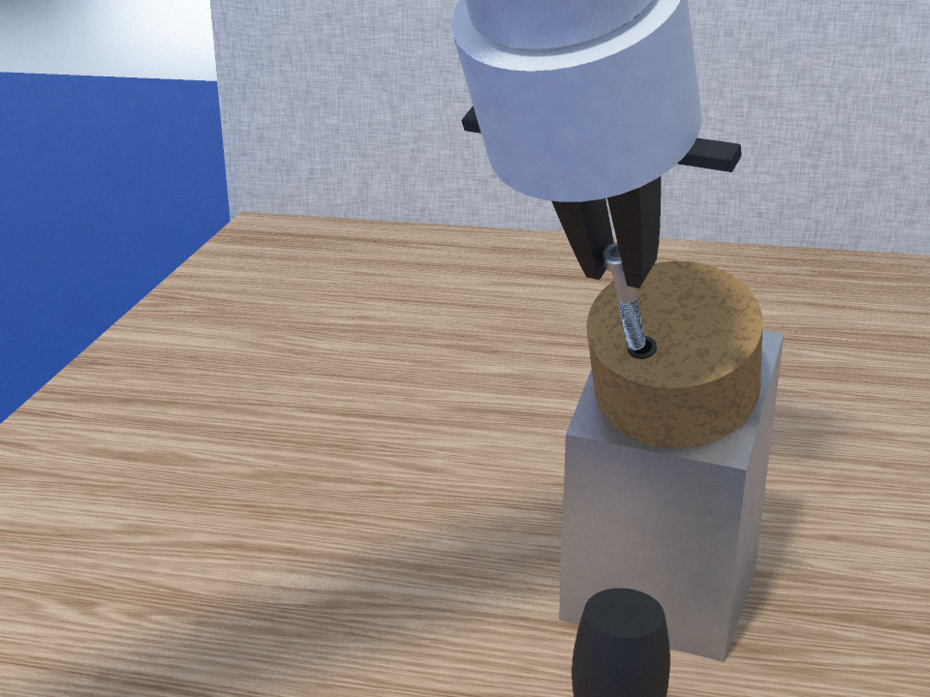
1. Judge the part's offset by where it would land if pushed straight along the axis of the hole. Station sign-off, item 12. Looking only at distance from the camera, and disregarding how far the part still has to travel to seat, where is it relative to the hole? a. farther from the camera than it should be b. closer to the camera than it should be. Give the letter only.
b
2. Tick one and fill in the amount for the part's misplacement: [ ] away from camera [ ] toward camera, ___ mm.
Toward camera, 0.9 mm
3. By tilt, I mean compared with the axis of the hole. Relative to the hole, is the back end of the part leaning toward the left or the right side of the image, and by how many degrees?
Toward the left side, 5 degrees
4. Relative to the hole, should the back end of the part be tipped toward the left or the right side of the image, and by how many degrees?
Toward the right side, 5 degrees
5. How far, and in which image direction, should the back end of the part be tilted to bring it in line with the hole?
5° to the right
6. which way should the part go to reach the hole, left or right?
right
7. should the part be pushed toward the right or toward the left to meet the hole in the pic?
toward the right
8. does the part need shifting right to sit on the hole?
yes
